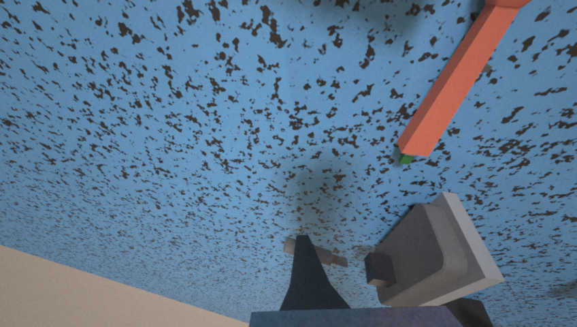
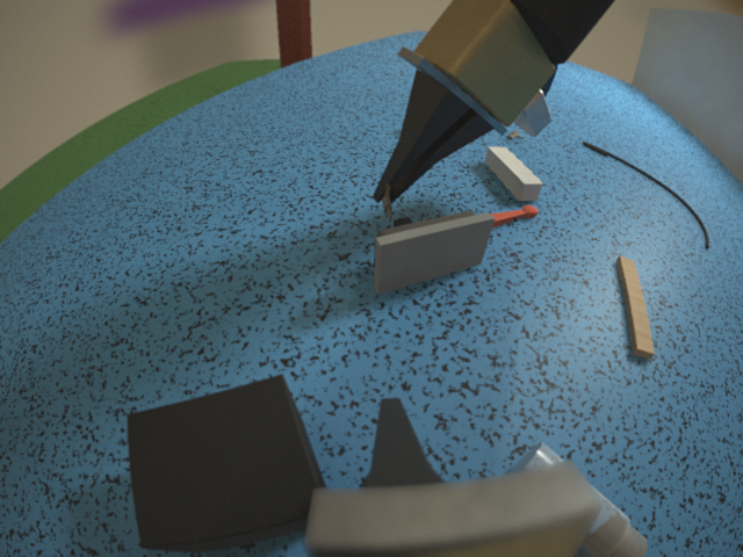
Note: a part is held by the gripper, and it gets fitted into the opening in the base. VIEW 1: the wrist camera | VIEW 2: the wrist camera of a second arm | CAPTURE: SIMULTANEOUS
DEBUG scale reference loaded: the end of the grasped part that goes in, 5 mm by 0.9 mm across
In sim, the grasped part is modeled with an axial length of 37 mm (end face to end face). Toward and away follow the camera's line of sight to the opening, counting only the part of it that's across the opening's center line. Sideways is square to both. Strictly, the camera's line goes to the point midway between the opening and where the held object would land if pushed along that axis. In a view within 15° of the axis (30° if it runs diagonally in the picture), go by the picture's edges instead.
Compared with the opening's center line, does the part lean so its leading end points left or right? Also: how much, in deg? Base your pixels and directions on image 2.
13 degrees left

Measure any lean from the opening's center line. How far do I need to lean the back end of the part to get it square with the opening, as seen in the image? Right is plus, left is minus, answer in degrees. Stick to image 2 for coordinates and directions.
-13°

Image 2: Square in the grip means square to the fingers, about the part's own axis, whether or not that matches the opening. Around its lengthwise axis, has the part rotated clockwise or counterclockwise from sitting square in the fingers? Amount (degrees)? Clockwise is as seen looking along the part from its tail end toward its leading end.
Unclear from this view: somewhere between 58 degrees clockwise and 25 degrees clockwise. I'd look again from closer, or from another side.

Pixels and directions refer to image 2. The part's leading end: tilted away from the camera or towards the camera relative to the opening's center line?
Towards

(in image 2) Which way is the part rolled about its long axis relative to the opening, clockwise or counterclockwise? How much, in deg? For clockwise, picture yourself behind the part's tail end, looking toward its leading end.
Can't tell exactly from this view: probably between 19 degrees clockwise and 13 degrees counterclockwise. I'd look again from closer, or from another side.

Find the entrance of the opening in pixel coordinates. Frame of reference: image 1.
[368, 267]

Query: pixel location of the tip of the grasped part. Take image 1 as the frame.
[347, 263]

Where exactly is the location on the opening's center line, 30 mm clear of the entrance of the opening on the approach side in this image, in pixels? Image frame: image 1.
[314, 258]

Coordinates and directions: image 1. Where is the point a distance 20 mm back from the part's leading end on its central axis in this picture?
[314, 253]

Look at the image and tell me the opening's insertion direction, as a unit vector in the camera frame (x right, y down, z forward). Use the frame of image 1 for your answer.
[0.99, 0.14, -0.04]

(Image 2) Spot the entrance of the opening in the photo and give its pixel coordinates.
[400, 227]

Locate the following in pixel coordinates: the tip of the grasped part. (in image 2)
[390, 219]

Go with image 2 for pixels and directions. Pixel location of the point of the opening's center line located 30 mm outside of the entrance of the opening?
[380, 201]

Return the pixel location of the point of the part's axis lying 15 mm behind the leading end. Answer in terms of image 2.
[387, 205]

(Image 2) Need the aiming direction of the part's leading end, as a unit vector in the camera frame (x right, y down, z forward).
[0.09, 0.71, -0.70]

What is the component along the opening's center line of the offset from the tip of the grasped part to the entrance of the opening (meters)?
0.011

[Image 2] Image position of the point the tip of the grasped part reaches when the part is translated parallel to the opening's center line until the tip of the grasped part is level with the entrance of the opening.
[398, 229]

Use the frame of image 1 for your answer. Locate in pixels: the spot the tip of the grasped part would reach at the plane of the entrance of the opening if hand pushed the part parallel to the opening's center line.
[367, 266]

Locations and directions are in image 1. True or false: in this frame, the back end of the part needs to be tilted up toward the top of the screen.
False

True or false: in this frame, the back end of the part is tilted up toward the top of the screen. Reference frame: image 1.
True
